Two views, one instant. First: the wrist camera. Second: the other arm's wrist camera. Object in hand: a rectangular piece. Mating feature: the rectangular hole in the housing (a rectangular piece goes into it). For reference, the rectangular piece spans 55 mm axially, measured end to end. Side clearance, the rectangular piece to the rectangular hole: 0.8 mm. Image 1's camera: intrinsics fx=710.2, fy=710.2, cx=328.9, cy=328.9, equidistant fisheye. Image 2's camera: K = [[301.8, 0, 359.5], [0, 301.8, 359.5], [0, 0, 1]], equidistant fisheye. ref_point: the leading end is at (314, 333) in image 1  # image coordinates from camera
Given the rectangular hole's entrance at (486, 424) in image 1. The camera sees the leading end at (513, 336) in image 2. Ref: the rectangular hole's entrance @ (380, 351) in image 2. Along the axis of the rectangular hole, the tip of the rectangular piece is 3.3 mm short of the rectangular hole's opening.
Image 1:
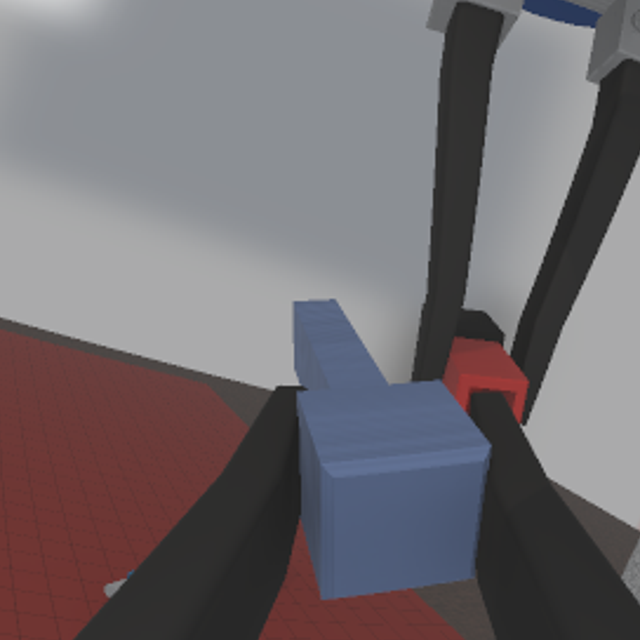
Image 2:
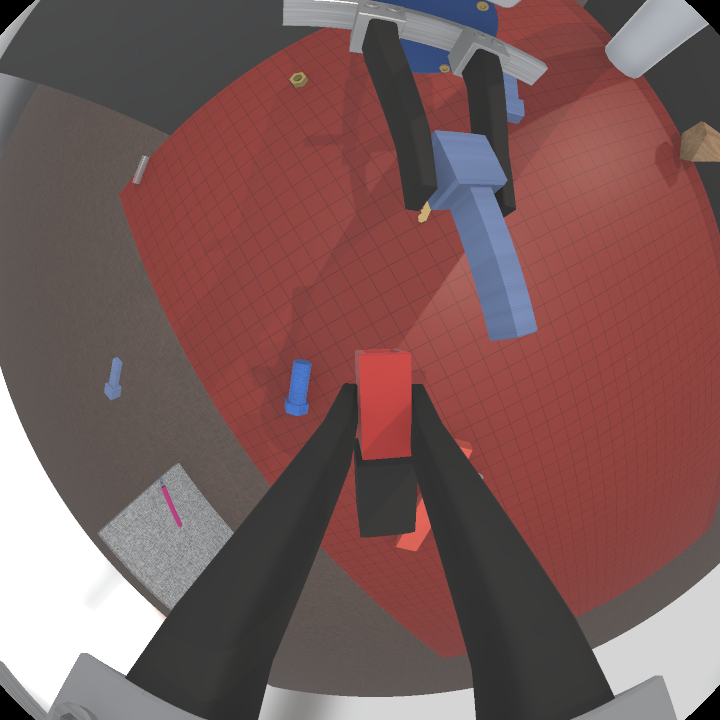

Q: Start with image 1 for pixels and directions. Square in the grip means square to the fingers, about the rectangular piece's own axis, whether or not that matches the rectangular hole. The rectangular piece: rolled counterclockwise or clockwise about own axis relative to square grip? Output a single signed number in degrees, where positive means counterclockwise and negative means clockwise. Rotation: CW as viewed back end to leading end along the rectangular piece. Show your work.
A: Across its leading end, its midline runs from (295, 334) to (332, 331)
Square in the fingers, that would run from (295, 334) to (332, 331)
So it's rolled about 0°
=> 0
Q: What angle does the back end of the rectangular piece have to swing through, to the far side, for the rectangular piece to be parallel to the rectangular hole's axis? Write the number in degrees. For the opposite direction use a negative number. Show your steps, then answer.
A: Leading end at (314, 333)
50 mm back along its center line: (393, 503)
If it were straight, that would be at (291, 461)
The difference has a component of 69.7 px to the far side
At about 9.14 px/mm, that's 69.7 / 9.14 = 7.6 mm
Its back end leans asin(7.6 / 50) = 9° that way, so its leading end points to the near side
=> -9
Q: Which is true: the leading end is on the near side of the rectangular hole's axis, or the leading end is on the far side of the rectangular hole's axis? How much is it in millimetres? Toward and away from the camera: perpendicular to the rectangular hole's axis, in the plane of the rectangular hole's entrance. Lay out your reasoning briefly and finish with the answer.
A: Image 1: leading end at (314, 333), rectangular hole at (486, 424)
Image 2: leading end at (513, 336), rectangular hole at (380, 351)
Let g be the gap along the axis, d the offset away from image 1's camera, and s the offset to the right in image 1
s ≈ -24.7 mm
In image 1 it looks -25.6 mm out along the axis: 0.41 g + 0.89 d + 0.22 s = -25.6
In image 2 it looks 2.7 mm out along the axis: 1.0 g + 0.06 d - 0.03 s = 2.7
Solving: g = 3.4 mm, d = -24.2 mm
=> Near side, 24.2 mm
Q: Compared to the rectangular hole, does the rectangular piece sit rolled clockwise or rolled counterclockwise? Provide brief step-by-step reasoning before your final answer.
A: Across its leading end, its midline runs from (295, 334) to (332, 331)
Matched to the rectangular hole, that would run from (295, 332) to (332, 334)
So it's rolled about 7° counterclockwise
=> Counterclockwise
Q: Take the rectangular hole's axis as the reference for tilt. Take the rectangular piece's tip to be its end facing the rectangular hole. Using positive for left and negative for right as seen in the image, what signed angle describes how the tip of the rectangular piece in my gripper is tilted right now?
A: 10°
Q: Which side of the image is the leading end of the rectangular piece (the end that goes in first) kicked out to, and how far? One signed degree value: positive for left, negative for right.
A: 10°
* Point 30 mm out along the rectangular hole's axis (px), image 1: (525, 503)
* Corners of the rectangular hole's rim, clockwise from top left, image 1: (469, 386), (516, 391), (502, 459), (456, 455)
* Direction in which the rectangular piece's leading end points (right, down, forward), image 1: [-0.18, -0.34, 0.92]
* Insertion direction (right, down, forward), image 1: [0.02, -0.24, 0.97]
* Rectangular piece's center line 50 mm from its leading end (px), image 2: (453, 160)
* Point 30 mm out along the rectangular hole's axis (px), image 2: (375, 240)
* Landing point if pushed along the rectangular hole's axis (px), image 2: (513, 350)
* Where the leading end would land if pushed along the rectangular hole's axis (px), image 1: (314, 328)
